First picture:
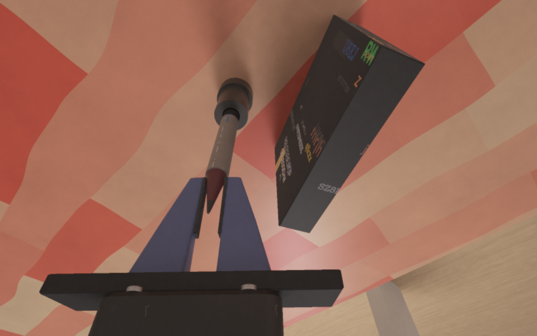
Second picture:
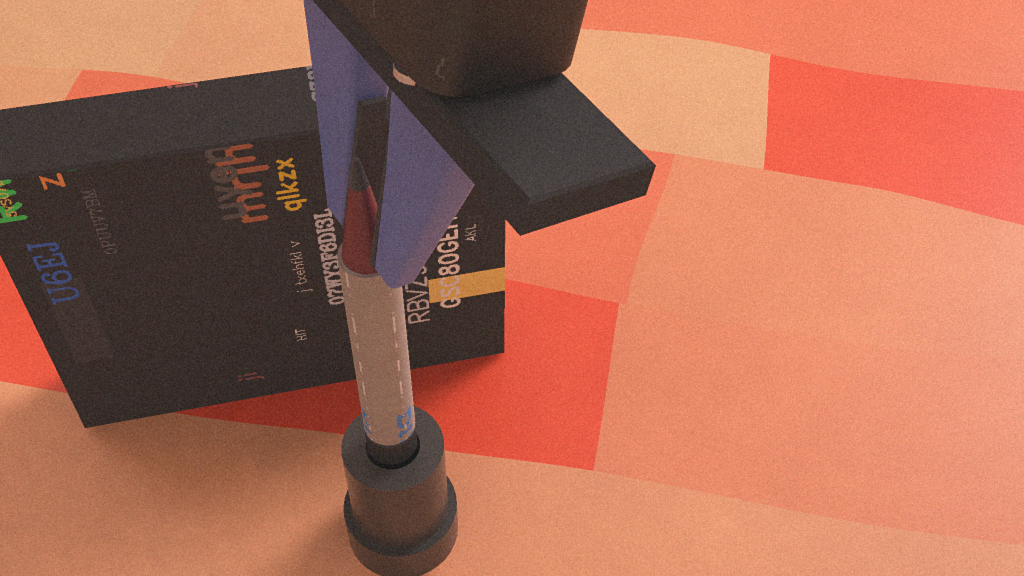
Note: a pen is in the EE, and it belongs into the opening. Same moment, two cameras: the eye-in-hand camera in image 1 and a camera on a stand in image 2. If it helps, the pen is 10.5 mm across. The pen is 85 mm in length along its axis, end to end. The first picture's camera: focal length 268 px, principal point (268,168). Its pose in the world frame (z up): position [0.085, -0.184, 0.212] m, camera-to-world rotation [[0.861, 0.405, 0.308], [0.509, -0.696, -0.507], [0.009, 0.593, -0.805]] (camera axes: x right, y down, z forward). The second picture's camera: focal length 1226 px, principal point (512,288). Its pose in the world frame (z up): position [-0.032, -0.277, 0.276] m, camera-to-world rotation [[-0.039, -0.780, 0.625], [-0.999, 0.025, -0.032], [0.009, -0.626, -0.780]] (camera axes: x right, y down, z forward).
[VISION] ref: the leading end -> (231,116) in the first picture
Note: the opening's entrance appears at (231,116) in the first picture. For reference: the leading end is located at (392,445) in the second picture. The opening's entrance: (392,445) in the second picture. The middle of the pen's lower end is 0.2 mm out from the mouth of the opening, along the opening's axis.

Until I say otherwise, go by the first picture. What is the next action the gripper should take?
It's lined up and straight, so guide it straight in.
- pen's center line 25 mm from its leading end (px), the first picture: (226,135)
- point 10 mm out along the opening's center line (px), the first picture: (229,123)
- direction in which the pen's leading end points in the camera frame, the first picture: [-0.01, -0.59, 0.81]
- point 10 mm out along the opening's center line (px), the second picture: (389,420)
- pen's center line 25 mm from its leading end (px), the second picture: (383,377)
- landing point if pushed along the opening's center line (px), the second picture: (392,445)
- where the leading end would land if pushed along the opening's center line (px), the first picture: (231,116)
